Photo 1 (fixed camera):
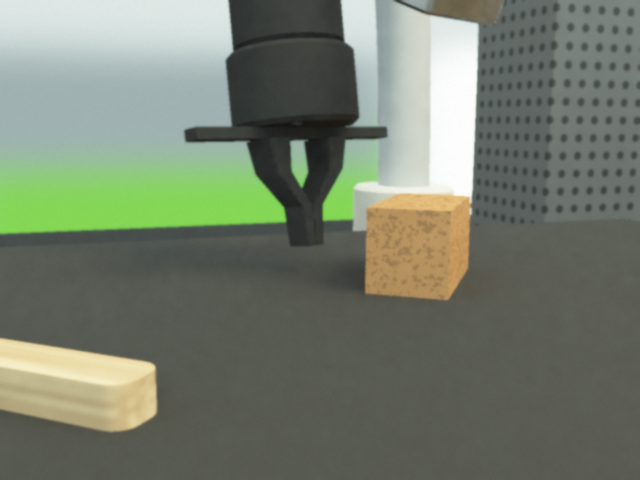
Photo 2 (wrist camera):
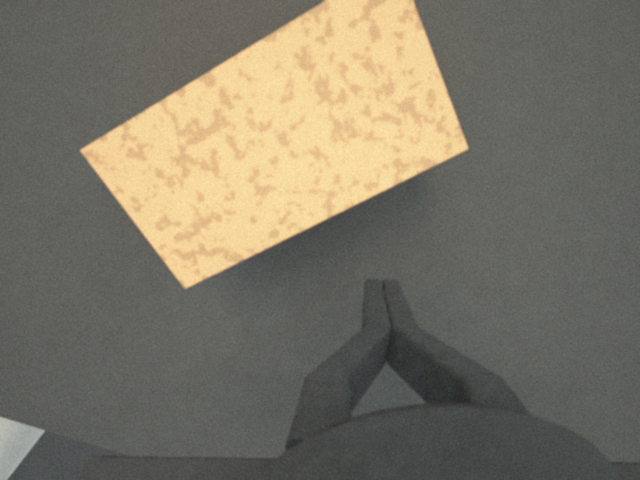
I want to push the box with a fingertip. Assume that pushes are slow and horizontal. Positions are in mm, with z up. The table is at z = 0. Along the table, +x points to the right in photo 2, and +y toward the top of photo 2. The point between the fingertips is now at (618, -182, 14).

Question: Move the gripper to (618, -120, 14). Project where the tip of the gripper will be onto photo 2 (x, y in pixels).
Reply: (396, 87)

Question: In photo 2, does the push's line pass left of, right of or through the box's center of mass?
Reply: Right of it

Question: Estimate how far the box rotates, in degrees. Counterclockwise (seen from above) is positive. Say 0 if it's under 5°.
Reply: 32

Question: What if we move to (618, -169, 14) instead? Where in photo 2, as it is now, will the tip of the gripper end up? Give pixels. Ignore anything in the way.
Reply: (382, 261)
